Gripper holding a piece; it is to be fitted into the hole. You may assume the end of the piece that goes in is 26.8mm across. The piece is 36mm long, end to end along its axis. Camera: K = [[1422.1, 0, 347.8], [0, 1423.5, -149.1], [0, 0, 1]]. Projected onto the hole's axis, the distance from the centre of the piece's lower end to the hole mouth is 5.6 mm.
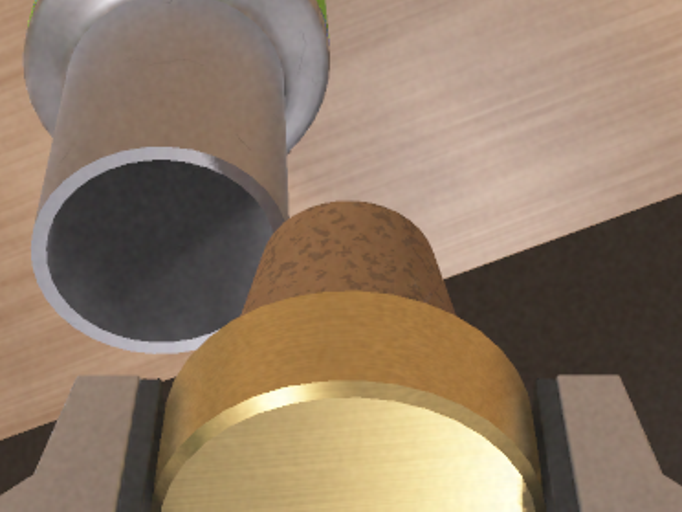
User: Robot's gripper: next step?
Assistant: Tilt the piece's rear end 4 degrees right, pivoting on its leading end. Move the piece 22 mm left and 2 mm away from the camera. Then guide it straight in.
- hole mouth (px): (161, 254)
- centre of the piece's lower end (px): (348, 270)
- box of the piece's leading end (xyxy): [260, 200, 435, 336]
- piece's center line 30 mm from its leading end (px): (348, 485)
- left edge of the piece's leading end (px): (260, 268)
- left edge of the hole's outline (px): (46, 256)
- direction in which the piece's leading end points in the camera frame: [0.00, -0.43, 0.90]
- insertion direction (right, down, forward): [-0.06, -0.40, 0.91]
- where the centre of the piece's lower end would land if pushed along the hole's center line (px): (345, 238)
